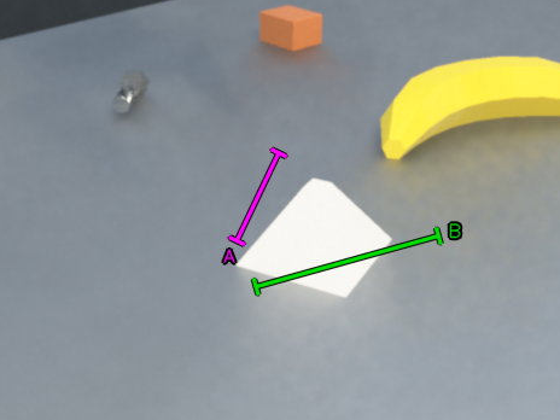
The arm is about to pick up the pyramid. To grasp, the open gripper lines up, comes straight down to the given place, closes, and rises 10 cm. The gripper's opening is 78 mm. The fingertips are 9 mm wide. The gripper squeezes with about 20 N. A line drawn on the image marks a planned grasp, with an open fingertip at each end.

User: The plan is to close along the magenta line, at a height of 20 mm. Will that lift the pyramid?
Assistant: No.
